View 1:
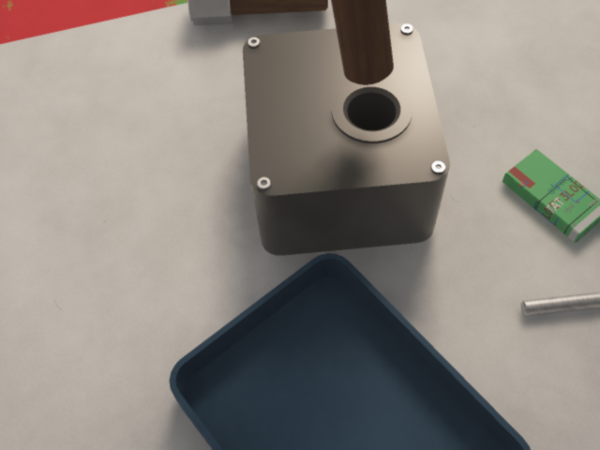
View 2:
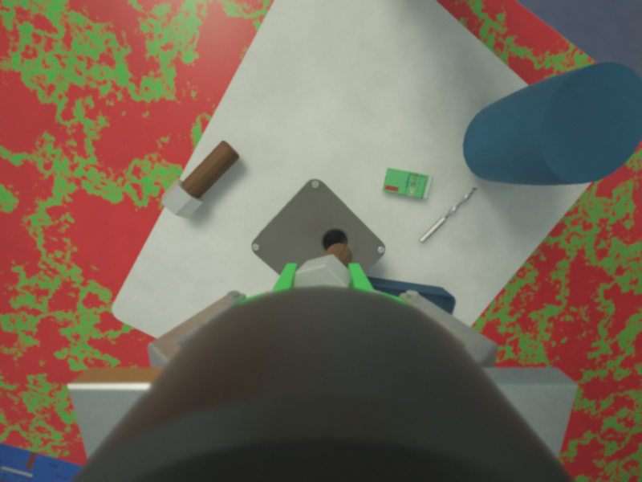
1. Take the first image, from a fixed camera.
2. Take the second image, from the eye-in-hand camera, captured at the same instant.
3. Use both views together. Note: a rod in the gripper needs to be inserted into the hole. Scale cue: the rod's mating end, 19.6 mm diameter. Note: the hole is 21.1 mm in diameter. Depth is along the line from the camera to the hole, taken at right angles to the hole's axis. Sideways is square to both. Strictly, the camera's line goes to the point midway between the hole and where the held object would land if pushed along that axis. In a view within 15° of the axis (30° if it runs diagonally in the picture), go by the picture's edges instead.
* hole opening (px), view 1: (371, 108)
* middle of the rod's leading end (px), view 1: (369, 72)
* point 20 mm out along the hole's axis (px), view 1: (374, 76)
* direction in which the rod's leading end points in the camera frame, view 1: [0.18, 0.67, 0.72]
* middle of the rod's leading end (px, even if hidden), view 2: (339, 256)
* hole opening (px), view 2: (335, 242)
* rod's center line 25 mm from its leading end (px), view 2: (334, 265)
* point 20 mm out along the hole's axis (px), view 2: (338, 249)
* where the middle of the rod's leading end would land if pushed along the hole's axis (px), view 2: (335, 247)
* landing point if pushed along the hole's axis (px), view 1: (366, 114)

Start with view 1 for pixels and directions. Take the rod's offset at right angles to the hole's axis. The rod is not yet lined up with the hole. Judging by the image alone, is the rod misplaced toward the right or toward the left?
Toward the left

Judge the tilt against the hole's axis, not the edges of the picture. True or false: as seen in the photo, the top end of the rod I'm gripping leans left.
True

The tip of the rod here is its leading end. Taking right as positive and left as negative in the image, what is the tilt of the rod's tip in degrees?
10°

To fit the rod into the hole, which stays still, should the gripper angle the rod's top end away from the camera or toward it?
Angle the top end 11 degrees toward the camera.

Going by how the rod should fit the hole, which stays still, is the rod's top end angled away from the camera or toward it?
The top end is angled 11 degrees away from the camera.

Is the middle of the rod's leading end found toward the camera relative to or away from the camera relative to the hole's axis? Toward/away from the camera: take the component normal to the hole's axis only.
toward

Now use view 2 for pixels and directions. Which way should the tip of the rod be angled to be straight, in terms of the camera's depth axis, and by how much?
Toward the camera, 9°
